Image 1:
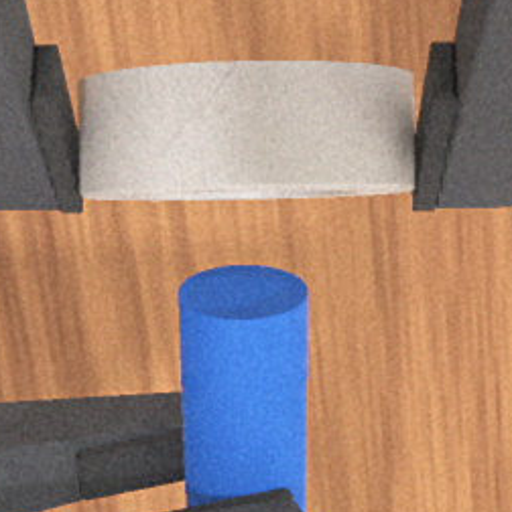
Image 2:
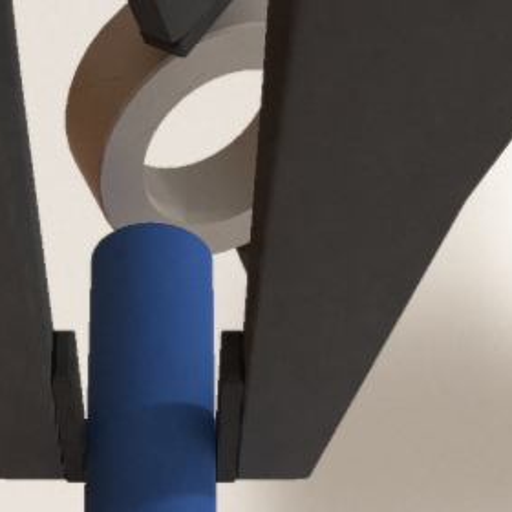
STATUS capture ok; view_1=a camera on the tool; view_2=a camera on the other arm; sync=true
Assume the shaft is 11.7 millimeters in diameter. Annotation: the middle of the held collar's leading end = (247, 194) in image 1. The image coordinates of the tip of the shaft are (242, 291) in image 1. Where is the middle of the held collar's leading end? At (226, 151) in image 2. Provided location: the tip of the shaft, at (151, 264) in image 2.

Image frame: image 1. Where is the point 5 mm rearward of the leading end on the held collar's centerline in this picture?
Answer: (246, 132)
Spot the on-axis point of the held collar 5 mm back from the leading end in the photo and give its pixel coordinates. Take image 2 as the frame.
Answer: (207, 119)
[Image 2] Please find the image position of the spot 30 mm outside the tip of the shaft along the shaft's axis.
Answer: (153, 30)
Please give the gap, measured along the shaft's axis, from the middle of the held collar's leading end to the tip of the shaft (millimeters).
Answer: 12.2 mm
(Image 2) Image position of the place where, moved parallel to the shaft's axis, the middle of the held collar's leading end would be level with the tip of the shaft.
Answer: (228, 252)
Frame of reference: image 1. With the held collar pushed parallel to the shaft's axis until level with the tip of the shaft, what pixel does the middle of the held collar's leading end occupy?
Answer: (249, 328)
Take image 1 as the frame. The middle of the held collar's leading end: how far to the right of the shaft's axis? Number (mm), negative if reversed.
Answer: 0.5
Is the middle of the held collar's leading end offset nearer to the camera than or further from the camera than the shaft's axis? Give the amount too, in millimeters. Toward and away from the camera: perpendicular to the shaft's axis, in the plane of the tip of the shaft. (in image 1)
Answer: nearer, 7.5 mm
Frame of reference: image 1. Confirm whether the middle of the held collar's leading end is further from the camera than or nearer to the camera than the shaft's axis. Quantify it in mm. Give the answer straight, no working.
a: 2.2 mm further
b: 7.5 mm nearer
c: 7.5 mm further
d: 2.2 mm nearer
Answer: b
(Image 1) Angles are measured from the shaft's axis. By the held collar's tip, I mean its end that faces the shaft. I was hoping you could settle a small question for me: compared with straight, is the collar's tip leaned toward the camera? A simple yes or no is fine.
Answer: Yes
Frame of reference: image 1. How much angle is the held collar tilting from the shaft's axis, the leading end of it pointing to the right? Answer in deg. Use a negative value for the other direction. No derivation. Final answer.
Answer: 1
